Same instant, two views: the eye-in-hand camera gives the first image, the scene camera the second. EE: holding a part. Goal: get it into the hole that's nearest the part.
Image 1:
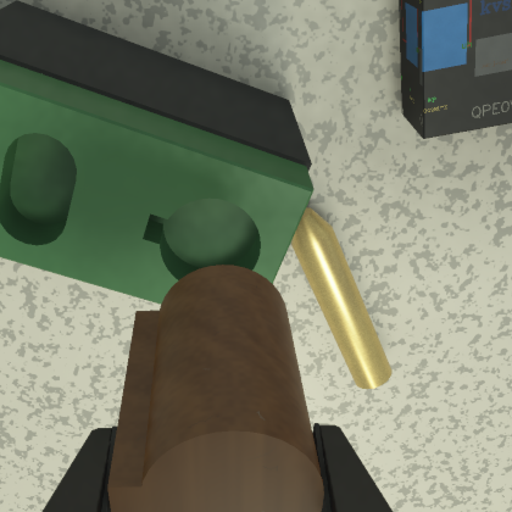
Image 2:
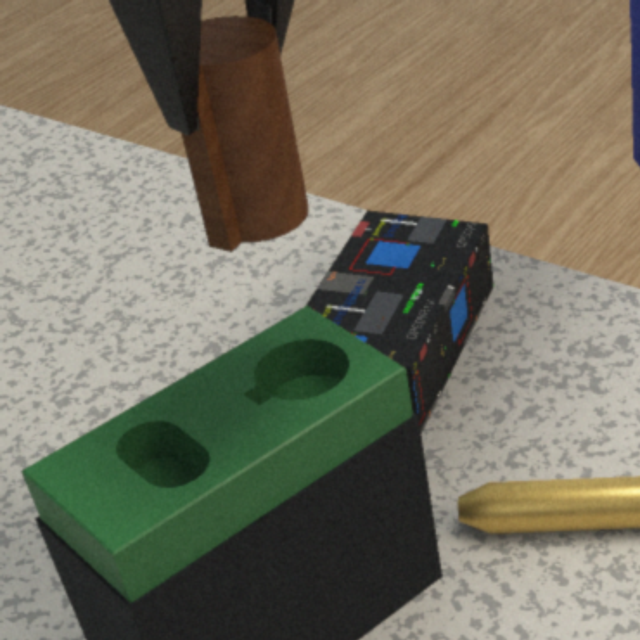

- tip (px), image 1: [223, 323]
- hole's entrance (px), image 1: [210, 246]
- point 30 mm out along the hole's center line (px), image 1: [209, 286]
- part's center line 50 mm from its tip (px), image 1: [229, 446]
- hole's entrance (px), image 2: [301, 368]
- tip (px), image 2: [258, 215]
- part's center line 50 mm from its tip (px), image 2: [230, 84]
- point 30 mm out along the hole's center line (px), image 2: [288, 305]
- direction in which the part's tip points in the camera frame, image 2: [0.05, 0.76, 0.65]
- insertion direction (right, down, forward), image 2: [0.05, 0.75, 0.66]
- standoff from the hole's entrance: 64.9 mm
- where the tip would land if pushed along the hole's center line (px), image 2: [290, 357]
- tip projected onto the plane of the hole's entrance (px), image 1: [221, 226]
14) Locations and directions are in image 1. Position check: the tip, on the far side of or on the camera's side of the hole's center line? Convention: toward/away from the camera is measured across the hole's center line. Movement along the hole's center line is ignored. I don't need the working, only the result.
camera's side
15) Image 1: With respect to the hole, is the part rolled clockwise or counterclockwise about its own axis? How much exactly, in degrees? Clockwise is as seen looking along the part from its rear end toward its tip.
counterclockwise, 20°
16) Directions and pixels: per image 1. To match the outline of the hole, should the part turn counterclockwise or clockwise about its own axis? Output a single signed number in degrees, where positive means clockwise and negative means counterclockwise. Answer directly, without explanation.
20
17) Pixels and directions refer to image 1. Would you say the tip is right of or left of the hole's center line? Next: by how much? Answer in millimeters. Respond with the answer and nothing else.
right, 3.9 mm
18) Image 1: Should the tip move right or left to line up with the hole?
left
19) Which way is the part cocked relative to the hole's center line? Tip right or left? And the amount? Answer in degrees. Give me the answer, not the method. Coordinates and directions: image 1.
left, 1°
